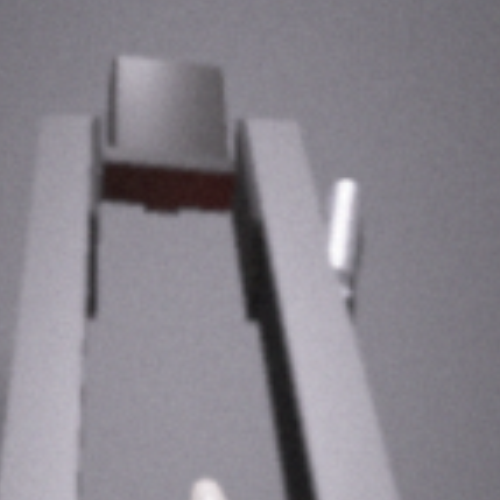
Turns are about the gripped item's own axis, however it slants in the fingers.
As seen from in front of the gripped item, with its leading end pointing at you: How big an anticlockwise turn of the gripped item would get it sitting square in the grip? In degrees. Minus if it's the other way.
-5.8
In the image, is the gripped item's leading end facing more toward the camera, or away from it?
Away
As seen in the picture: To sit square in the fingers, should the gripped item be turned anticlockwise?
Yes
